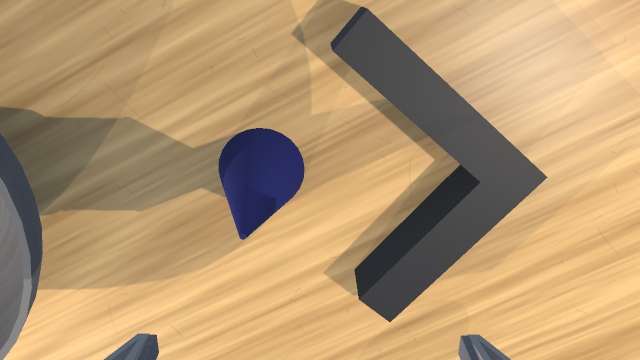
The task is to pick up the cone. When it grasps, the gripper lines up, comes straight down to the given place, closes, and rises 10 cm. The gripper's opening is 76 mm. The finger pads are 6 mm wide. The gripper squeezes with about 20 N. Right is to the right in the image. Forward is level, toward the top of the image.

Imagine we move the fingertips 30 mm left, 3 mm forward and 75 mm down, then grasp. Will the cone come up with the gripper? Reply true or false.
true

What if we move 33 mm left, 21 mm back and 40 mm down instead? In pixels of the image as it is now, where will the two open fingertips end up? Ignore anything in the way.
(103, 314) and (326, 315)
